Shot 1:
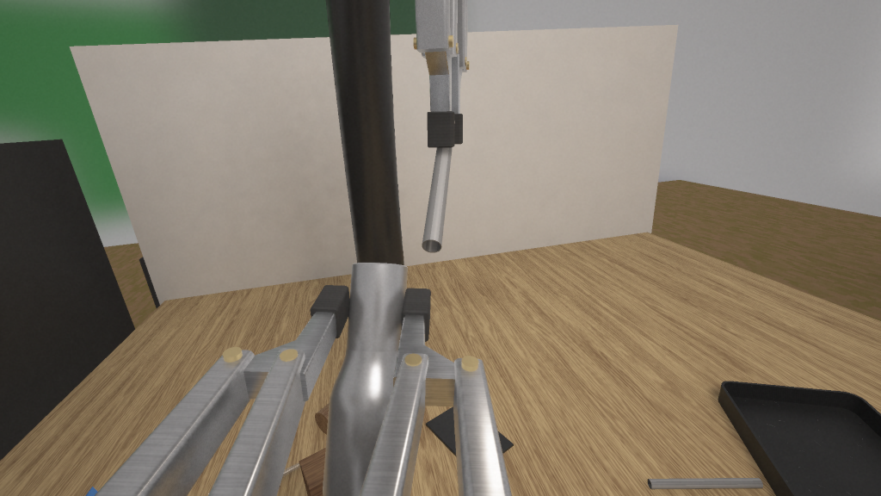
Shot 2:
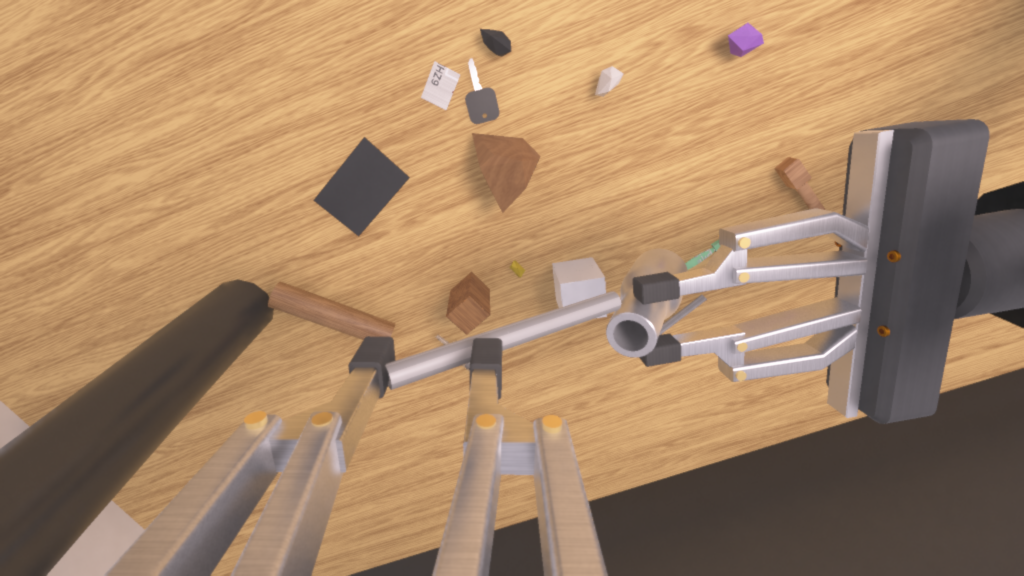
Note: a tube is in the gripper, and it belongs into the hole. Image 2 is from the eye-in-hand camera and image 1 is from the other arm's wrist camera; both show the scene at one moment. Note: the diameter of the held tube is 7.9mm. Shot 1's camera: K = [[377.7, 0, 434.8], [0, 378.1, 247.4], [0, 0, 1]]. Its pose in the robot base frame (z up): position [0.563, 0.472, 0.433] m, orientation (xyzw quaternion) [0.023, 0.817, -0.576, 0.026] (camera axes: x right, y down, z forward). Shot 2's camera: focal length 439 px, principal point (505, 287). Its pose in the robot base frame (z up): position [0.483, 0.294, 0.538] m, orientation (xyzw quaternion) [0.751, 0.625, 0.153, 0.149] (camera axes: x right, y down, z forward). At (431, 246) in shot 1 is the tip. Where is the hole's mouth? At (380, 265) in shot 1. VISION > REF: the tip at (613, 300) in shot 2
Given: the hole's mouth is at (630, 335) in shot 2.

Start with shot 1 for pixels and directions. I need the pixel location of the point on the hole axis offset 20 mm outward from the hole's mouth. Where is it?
(383, 214)
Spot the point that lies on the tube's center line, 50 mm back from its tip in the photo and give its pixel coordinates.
(441, 168)
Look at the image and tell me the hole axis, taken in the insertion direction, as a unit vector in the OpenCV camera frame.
[-0.04, 0.99, -0.15]
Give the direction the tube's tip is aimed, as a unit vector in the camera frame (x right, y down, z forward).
[-0.09, 0.76, -0.65]
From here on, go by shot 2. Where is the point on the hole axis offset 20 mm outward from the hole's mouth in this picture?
(619, 358)
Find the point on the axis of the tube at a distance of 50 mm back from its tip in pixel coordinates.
(506, 337)
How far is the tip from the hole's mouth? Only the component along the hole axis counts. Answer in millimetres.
9 mm
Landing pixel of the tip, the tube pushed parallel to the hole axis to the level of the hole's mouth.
(619, 292)
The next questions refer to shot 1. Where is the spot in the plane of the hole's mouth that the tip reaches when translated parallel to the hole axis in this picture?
(430, 268)
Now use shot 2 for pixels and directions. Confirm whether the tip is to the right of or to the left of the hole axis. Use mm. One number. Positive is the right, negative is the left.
-12
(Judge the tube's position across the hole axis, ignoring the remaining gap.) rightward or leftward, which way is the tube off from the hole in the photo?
leftward
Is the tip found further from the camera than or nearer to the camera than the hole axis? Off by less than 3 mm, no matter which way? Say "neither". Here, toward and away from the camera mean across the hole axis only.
nearer
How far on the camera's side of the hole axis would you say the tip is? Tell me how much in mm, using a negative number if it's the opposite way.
+16
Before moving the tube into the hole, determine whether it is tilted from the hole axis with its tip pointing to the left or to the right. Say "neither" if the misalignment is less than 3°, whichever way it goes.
right
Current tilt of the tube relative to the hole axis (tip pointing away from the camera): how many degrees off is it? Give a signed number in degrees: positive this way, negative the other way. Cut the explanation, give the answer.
-13
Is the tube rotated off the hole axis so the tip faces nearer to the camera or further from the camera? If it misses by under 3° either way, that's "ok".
nearer
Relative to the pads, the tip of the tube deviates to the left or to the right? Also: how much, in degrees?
right, 58°
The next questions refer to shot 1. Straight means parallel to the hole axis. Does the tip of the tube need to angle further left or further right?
Further right
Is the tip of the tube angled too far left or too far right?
Too far left
